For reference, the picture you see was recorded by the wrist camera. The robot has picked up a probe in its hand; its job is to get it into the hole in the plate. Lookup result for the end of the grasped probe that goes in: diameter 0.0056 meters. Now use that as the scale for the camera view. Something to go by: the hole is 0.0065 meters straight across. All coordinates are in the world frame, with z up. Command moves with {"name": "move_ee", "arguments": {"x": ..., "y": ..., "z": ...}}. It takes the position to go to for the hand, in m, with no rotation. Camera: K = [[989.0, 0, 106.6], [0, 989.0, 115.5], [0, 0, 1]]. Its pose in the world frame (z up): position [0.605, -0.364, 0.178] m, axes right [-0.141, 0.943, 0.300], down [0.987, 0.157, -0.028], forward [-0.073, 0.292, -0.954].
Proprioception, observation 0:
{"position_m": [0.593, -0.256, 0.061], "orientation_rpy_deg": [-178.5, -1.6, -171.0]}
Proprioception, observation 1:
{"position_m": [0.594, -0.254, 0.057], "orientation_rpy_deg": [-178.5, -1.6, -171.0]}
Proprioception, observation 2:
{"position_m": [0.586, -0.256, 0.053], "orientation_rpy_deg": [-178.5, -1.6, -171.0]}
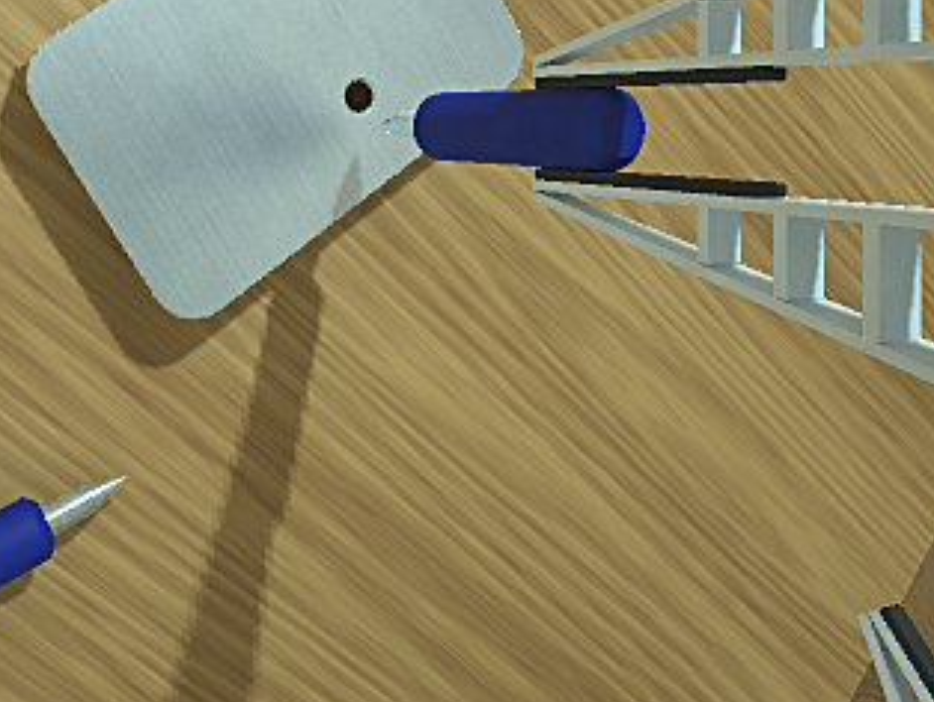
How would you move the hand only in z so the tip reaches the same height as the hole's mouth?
{"name": "move_ee", "arguments": {"x": 0.586, "y": -0.256, "z": 0.046}}
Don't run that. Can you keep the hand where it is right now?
{"name": "move_ee", "arguments": {"x": 0.586, "y": -0.256, "z": 0.053}}
